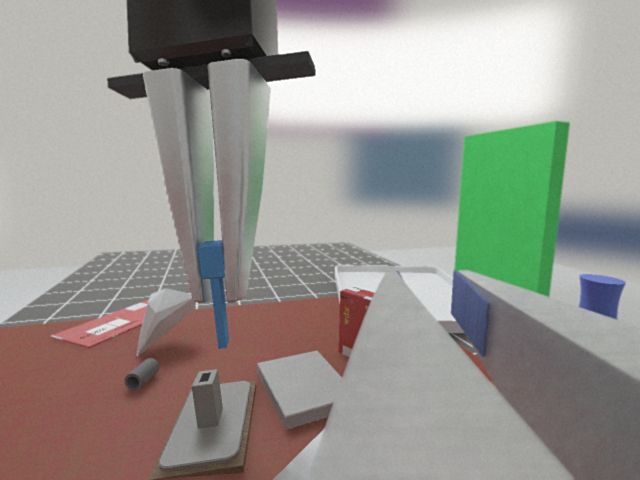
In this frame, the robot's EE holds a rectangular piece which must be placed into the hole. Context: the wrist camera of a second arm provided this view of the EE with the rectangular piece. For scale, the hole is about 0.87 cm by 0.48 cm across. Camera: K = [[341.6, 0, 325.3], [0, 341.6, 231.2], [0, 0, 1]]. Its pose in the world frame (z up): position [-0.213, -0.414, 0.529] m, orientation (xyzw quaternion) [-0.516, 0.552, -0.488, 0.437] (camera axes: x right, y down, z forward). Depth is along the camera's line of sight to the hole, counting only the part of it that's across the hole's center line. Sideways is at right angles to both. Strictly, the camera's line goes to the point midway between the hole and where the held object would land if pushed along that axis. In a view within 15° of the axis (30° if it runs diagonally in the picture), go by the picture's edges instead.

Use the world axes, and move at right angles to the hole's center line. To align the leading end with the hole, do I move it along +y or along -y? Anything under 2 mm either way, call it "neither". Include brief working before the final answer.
Move right ≈ -11.8 mm, along [0.28, -0.96, 0.09]
Move to the far side ≈ 0.2 mm, along [0.96, 0.28, -0.02]
y: -11.8 × -0.96 + 0.2 × 0.28 = 11.4 mm
Final answer: +y
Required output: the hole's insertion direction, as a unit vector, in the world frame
[0.00, -0.09, -1.00]
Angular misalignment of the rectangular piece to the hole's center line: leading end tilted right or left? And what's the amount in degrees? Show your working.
Leading end at x=224, y=344
50 mm back along its center line: x=214, y=257
If it were straight, that would be at x=212, y=256
The difference has a component of 1.1 px right
At about 1.99 px/mm, that's 1.1 / 1.99 = 0.6 mm
Its tail end leans asin(0.6 / 50) = 1° that way, so its leading end points left
Final answer: left, 1 deg
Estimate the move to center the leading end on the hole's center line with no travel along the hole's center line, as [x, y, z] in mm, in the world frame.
[-3.2, 11.3, -1.1]
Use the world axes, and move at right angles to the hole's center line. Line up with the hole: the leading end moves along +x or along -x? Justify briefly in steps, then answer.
Move right ≈ -11.8 mm, along [0.28, -0.96, 0.09]
Move to the far side ≈ 0.2 mm, along [0.96, 0.28, -0.02]
x: -11.8 × 0.28 + 0.2 × 0.96 = -3.1 mm
Final answer: -x
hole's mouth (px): x=205, y=377
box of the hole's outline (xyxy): [198, 372, 211, 382]
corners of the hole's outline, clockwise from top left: x=202, y=373, x=211, y=372, x=207, y=381, x=198, y=382
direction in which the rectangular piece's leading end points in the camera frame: [0.05, 0.98, 0.19]
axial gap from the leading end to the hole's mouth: 16.2 mm
